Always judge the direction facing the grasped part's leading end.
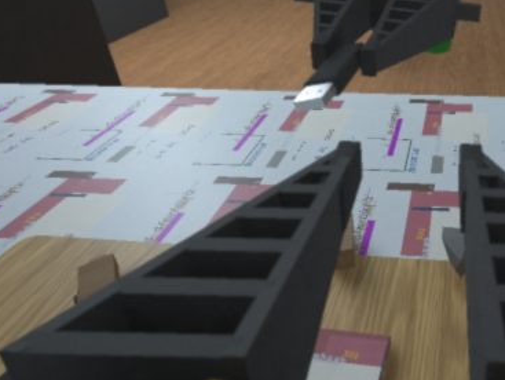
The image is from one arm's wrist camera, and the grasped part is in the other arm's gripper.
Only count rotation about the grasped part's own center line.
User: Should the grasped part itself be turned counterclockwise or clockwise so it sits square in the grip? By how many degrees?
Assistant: Clockwise, 19°
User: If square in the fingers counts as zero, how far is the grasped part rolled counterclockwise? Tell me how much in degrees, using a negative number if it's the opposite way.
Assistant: 19
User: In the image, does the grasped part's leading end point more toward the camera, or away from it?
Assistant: Toward
